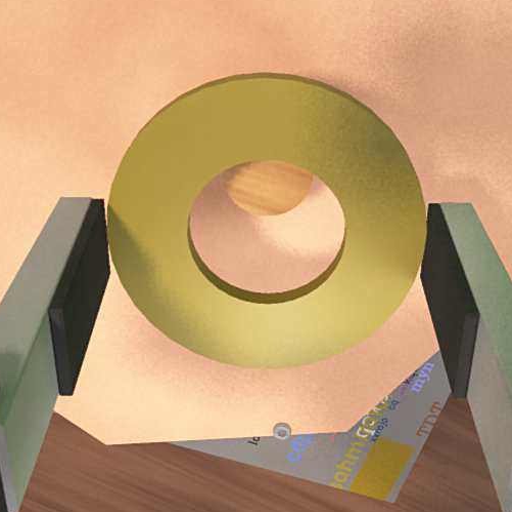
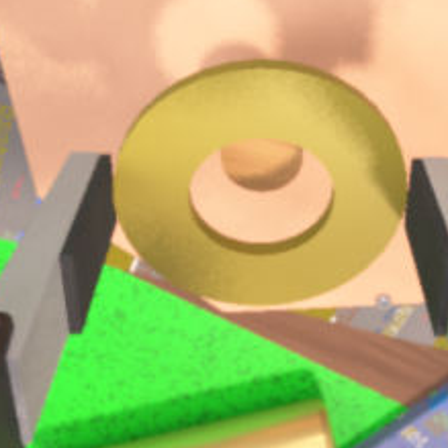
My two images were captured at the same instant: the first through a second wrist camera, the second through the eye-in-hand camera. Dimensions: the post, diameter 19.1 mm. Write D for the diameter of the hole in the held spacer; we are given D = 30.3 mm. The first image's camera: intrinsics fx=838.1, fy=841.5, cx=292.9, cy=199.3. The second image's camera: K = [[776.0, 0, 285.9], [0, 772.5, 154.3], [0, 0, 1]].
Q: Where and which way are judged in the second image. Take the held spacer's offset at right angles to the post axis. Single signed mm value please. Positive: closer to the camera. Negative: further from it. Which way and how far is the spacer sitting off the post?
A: 3.8
